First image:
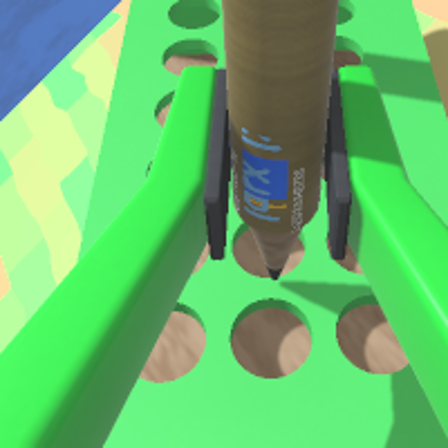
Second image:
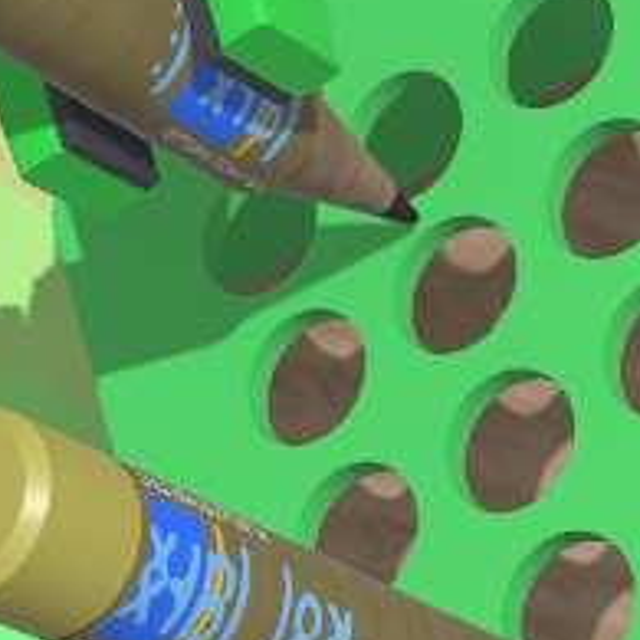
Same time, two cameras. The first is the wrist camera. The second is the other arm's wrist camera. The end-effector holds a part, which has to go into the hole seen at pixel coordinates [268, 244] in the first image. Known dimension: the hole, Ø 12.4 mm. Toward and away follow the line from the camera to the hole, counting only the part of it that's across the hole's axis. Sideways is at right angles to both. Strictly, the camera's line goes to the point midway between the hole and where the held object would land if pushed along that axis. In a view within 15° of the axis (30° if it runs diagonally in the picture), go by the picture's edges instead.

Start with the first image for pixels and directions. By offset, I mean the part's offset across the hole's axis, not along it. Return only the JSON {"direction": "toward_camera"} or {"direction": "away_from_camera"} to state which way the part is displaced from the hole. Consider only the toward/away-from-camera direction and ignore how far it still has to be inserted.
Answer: {"direction": "toward_camera"}
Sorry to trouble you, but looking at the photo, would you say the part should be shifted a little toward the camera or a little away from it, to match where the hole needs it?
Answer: away
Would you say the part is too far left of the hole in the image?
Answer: No
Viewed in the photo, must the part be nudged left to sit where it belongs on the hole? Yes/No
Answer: Yes
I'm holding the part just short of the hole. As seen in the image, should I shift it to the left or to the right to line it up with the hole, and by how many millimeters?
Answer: To the left, 1 mm
